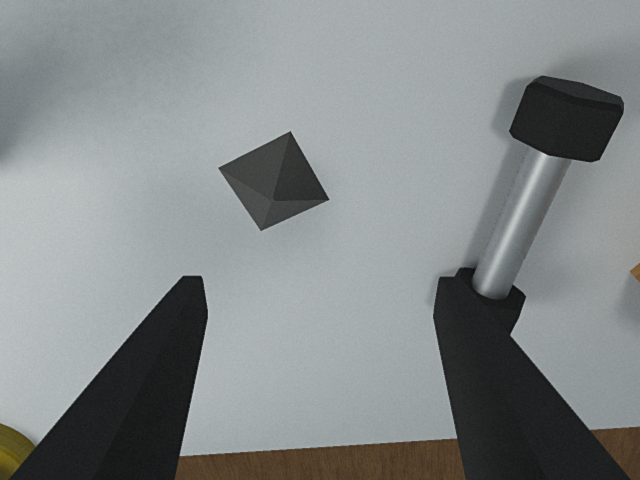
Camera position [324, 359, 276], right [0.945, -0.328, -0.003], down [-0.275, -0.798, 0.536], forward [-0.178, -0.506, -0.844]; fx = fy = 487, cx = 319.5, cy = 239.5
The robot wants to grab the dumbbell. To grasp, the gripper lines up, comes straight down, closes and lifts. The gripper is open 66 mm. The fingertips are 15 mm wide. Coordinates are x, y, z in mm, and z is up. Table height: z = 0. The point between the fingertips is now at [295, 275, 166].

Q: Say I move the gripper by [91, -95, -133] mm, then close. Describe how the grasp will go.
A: It slips out of the fingers as they lift.

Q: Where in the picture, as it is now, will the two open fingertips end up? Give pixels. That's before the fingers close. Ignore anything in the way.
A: [464, 231] and [578, 231]

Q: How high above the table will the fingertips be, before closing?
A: 33 mm
